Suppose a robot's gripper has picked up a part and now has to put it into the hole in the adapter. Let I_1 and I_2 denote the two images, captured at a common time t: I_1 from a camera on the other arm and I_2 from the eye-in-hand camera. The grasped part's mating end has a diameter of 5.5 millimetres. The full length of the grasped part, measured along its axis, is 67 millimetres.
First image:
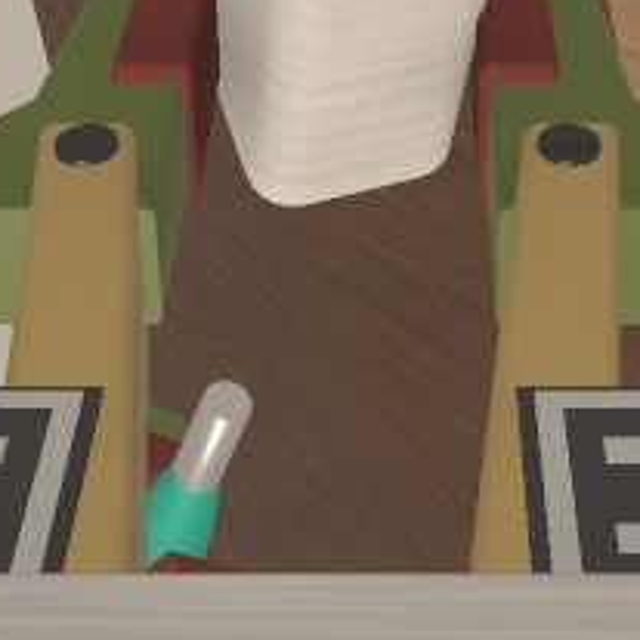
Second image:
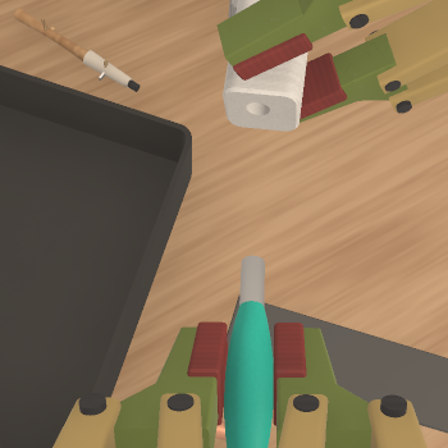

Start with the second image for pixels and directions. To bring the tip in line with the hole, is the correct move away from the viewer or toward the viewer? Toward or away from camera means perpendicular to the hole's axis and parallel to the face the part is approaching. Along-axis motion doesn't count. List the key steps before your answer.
The second image: tip at [253, 262], hole at [258, 109]
The first image: tip at [228, 400], hole at [308, 105]
Let g be the gap along the axis, d the offset away from the second image's camera, and s the offset to the right in the second image
s ≈ 4.0 mm
In the second image it looks 34.5 mm out along the axis: 0.87 g + 0.5 d - 0.01 s = 34.5
In the first image it looks -4.0 mm across the axis (right is positive): 0.86 d + 0.51 s = -4.0
Solving: g = 43.7 mm, d = -7.0 mm
So: Away
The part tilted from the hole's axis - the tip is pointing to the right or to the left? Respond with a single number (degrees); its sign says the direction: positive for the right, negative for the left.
-5
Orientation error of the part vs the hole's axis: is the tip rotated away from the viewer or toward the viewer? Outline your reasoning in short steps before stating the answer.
If it were straight, the part would be seen about 72° from end-on
It's seen about 56° from end-on
Its back end leans 72 - 56 = 16° toward the viewer, so its tip points away from the viewer
So: Away
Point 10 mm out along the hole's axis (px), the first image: [299, 167]
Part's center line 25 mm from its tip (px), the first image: [165, 540]
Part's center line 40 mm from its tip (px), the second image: [248, 426]
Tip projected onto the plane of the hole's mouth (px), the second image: [275, 97]
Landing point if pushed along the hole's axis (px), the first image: [255, 161]
